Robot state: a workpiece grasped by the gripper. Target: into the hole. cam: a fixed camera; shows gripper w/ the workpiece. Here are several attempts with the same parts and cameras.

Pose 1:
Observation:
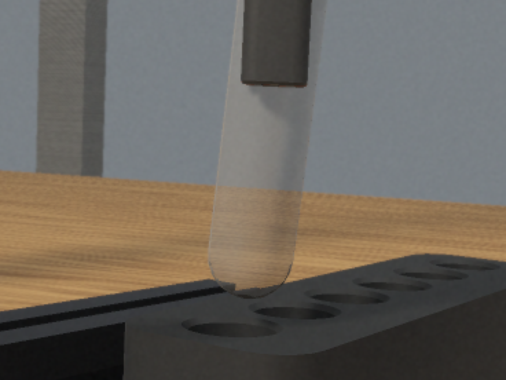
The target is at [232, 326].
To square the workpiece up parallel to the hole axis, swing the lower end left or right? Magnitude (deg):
4.3° right
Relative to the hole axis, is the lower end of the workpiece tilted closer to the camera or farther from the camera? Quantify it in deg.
3.6° farther
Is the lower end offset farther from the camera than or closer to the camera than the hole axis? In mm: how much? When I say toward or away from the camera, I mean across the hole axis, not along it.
0.0 mm
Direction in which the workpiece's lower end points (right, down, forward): [-0.12, 0.97, 0.19]
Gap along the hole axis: 7.0 mm

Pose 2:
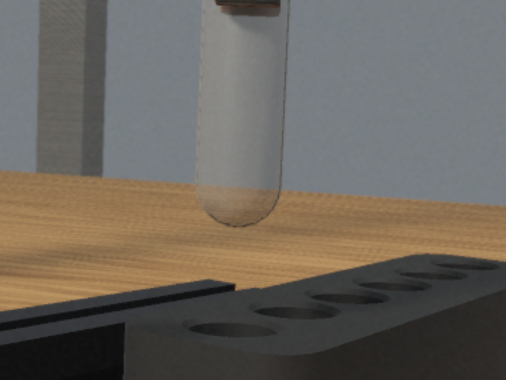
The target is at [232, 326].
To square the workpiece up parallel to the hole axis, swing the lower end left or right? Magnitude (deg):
0.0°
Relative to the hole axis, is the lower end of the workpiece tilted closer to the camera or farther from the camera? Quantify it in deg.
3.5° closer
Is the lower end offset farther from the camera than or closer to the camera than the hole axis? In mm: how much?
2.1 mm closer
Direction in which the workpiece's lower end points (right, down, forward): [-0.04, 1.00, 0.07]
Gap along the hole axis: 23.2 mm

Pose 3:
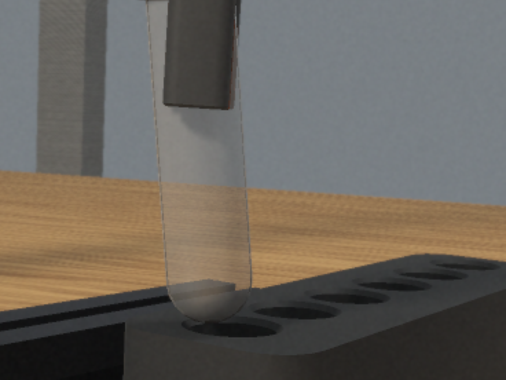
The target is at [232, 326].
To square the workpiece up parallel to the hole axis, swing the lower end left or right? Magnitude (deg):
6.2° left
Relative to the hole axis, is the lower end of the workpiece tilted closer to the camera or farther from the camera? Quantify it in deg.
0.2° farther
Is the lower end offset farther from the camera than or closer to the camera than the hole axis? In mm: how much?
3.5 mm closer
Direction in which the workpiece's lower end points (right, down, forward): [0.06, 0.99, 0.13]
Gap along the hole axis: 1.5 mm

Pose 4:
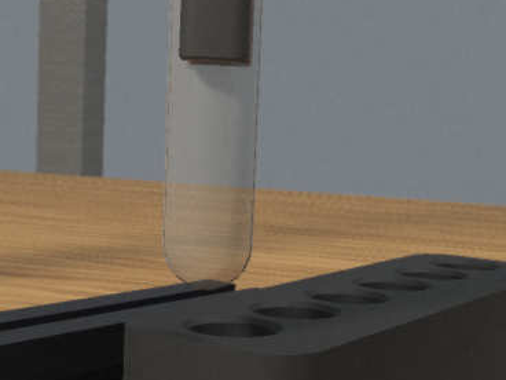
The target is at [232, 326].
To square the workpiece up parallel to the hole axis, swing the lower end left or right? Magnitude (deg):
0.2° left
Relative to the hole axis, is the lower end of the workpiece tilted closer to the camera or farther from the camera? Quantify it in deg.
0.4° closer
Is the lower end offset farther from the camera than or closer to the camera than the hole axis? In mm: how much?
12.8 mm closer
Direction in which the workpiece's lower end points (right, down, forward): [-0.04, 0.99, 0.12]
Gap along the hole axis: 10.8 mm
